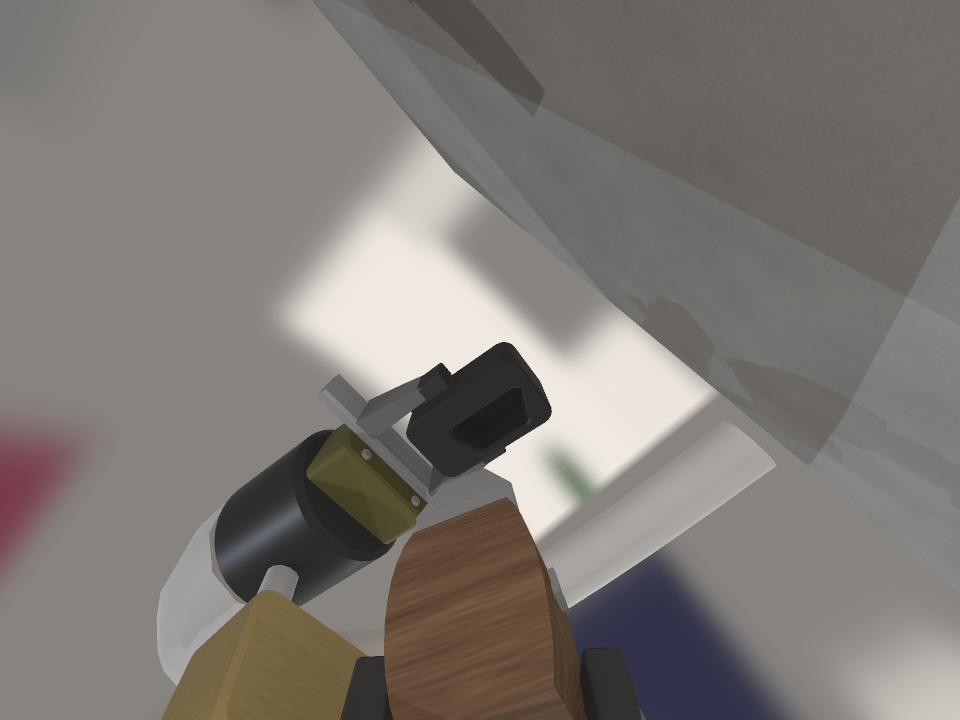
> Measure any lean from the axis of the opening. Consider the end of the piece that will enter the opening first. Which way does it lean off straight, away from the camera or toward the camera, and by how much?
Toward the camera, 2°
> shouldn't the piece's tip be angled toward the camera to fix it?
no
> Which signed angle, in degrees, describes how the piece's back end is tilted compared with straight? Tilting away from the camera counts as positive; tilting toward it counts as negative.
+2°
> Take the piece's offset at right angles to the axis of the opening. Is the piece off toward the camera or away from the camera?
away from the camera
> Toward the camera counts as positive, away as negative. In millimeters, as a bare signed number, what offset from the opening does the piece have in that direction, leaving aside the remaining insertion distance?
-8.2
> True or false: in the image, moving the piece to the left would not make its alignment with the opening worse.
False
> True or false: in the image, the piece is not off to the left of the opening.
False
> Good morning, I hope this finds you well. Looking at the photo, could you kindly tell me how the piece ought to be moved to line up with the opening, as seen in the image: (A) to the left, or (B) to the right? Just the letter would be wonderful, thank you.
B
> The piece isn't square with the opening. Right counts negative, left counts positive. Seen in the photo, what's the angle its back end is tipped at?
-6°
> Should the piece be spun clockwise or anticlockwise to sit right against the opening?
anticlockwise
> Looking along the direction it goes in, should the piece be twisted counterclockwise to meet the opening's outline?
Yes.
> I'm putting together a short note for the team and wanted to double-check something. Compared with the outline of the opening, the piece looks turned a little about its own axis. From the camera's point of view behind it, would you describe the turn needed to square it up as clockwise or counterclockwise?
Counterclockwise
